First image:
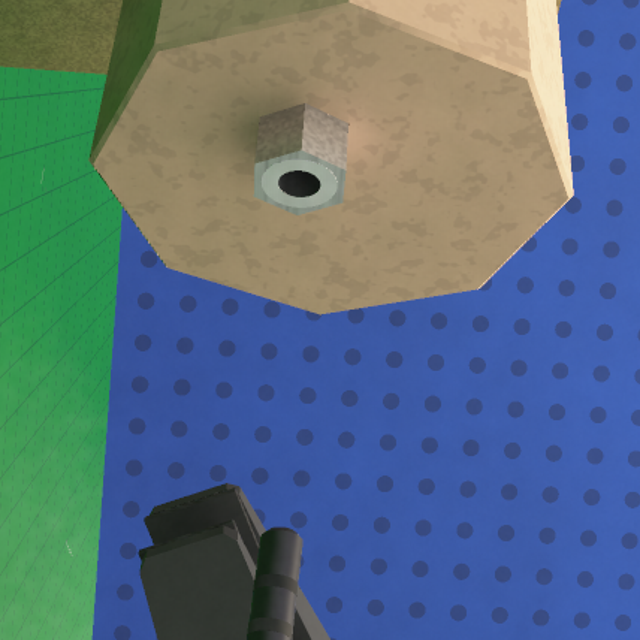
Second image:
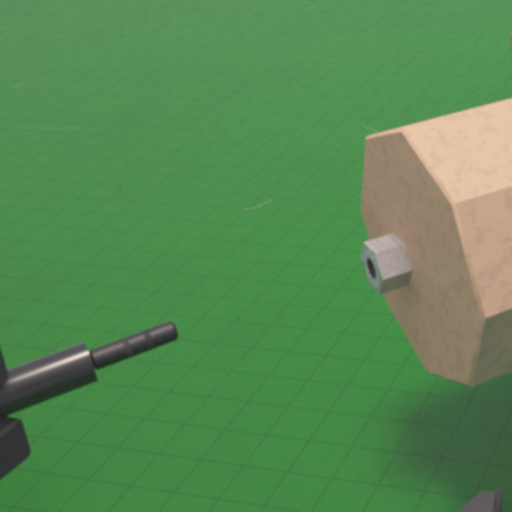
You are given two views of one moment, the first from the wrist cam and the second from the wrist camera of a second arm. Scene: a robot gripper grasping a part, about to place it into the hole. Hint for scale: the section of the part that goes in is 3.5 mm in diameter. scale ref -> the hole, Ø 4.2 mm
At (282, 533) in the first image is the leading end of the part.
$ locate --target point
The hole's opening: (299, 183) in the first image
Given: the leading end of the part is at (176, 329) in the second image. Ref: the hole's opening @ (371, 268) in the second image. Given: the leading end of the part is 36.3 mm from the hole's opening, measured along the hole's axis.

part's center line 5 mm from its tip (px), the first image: (275, 592)
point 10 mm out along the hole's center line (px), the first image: (292, 266)
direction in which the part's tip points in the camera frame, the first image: [0.08, -0.74, 0.67]
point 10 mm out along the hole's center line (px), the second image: (321, 285)
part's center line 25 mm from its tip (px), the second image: (19, 388)
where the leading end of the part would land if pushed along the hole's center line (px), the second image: (372, 265)
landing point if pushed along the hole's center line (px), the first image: (308, 187)
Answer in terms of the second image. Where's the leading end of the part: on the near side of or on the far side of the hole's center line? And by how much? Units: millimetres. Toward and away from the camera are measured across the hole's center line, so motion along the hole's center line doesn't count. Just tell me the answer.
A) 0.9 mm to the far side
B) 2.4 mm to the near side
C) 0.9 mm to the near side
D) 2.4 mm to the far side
C
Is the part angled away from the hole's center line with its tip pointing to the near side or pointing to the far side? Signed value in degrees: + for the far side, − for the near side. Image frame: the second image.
-1
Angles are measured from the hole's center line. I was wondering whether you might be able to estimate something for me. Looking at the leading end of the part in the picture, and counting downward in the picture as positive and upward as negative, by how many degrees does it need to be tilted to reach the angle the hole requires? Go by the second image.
+3°
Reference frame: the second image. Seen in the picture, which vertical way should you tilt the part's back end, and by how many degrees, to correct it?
Up, 3°
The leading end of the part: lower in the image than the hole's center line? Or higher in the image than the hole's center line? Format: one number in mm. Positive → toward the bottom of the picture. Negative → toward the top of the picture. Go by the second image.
-0.5
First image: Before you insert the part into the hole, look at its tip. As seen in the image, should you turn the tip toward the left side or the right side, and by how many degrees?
The left side, 3 degrees
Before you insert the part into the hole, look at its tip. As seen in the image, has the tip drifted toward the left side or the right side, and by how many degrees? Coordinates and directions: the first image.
The right side, 3 degrees
